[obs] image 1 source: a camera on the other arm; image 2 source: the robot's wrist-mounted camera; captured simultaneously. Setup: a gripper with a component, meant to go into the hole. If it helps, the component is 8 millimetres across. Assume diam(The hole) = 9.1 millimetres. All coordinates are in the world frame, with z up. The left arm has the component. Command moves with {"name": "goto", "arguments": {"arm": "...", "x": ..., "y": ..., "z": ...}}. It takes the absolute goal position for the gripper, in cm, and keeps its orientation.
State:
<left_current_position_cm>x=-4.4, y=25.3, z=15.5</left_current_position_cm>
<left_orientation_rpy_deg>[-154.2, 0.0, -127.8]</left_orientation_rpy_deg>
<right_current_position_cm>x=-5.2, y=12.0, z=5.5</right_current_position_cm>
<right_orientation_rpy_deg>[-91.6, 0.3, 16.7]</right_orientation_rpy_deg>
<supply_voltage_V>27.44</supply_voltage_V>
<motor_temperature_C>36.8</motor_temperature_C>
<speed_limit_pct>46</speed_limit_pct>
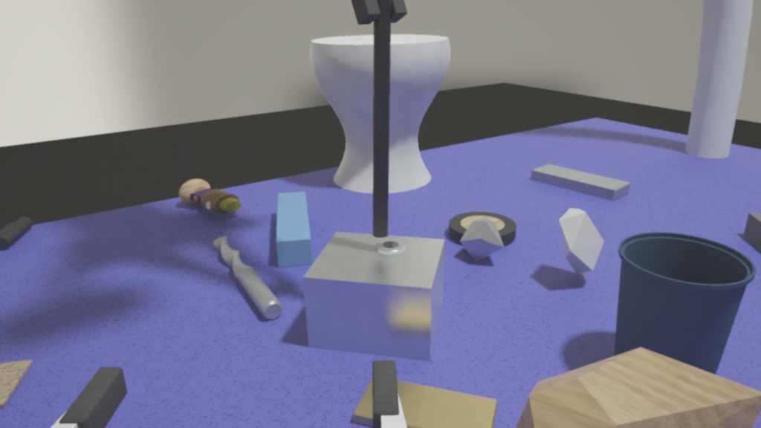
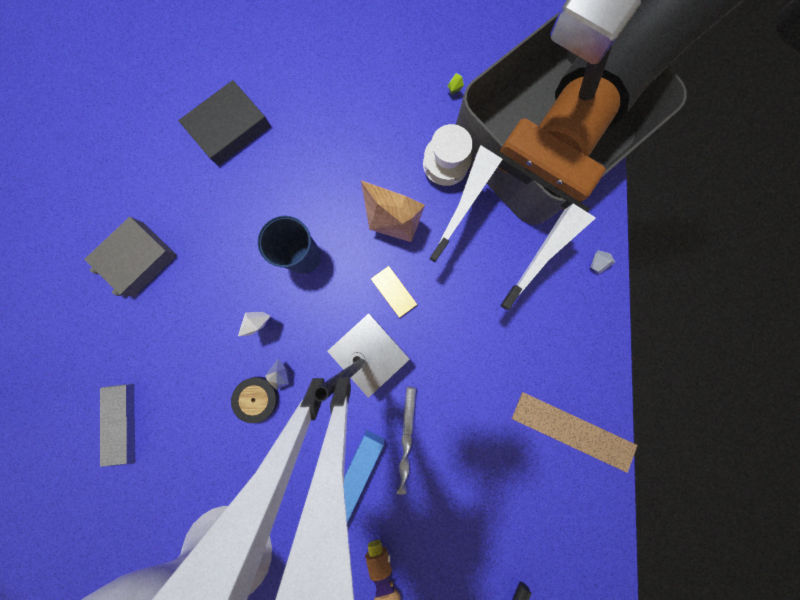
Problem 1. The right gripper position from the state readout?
x=-5.2, y=12.0, z=5.5
